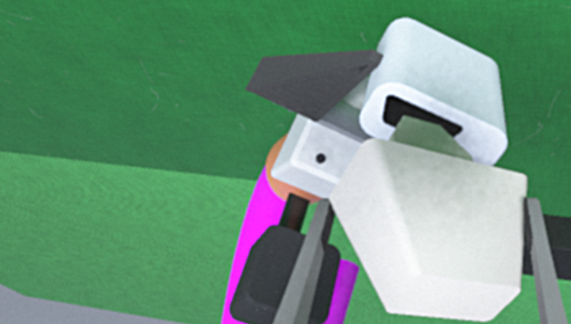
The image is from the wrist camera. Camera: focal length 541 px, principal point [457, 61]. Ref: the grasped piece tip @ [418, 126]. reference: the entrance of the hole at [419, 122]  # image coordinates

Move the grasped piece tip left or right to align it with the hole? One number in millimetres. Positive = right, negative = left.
0
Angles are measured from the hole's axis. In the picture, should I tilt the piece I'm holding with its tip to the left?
No
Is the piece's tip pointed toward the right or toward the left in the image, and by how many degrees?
Toward the left, 12°
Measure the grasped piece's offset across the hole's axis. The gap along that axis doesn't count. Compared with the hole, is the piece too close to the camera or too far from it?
Too close
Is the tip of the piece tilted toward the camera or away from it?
toward
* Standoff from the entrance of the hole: 12 mm
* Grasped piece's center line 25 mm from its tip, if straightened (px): [413, 181]
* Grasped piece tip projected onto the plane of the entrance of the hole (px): [420, 105]
